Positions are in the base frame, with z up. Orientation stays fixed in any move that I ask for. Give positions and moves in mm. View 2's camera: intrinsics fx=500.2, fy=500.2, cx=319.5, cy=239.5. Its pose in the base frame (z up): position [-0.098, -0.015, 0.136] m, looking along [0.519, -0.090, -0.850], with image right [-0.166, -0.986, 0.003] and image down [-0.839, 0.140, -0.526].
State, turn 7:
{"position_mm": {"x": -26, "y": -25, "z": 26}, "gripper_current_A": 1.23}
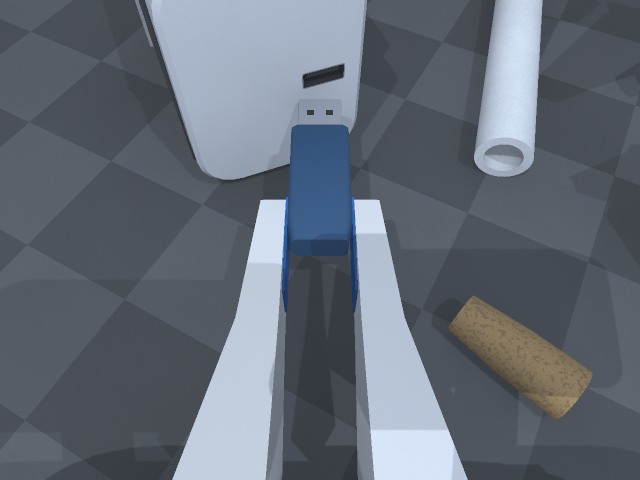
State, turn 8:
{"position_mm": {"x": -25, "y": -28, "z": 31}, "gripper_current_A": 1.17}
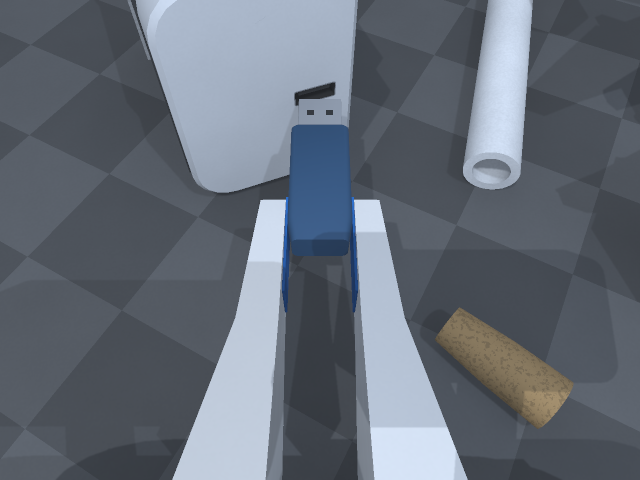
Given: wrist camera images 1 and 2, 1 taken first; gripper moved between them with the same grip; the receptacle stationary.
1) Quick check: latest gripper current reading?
1.17 A
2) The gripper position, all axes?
{"x": -25, "y": -28, "z": 31}
